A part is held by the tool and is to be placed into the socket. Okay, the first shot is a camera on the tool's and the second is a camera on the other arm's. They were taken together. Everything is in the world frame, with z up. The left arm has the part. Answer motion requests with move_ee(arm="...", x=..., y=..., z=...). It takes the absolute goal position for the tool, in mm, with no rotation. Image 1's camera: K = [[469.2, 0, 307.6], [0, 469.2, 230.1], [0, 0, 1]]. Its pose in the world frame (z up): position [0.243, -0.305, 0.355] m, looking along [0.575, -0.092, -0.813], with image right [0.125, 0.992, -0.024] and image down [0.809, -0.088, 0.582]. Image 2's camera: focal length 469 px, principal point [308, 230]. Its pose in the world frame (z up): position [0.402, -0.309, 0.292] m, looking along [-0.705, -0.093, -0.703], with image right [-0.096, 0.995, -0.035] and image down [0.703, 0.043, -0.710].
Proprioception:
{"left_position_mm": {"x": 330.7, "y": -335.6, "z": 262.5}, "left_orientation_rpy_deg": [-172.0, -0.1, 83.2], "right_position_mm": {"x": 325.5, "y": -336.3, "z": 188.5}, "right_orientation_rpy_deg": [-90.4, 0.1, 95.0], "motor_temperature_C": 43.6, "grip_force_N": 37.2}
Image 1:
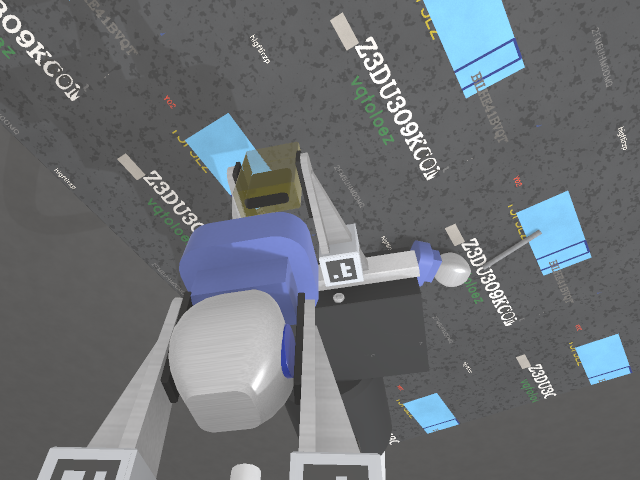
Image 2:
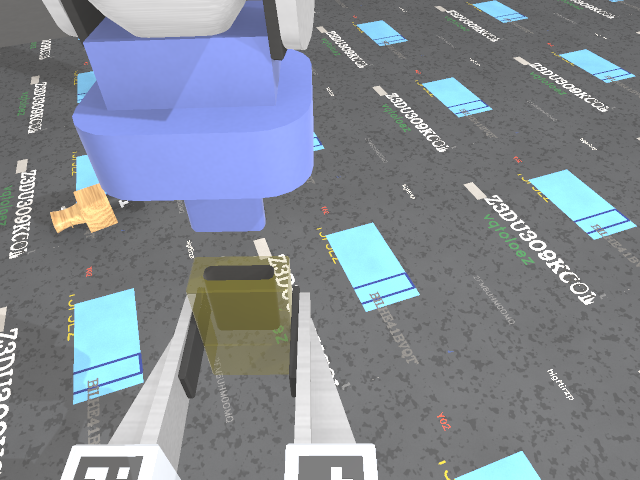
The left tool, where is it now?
{"x": 330.7, "y": -335.6, "z": 262.5}
